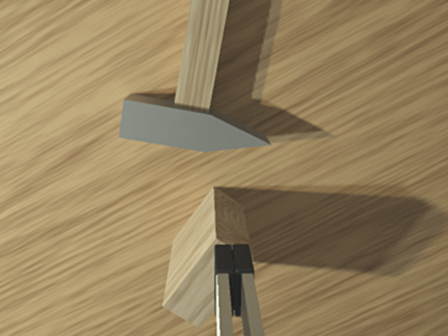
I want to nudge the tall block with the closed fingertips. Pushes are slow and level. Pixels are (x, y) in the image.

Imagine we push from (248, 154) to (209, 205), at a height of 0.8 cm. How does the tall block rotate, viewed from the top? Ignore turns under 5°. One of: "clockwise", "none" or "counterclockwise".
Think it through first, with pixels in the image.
In the image, it goes mostly down.
The center of mass is at (207, 249). Projected to the push's height, it's at (207, 227).
The push's line passes left of the center of mass.
Pushing down, left of the center of mass, turns it counterclockwise.
Answer: counterclockwise
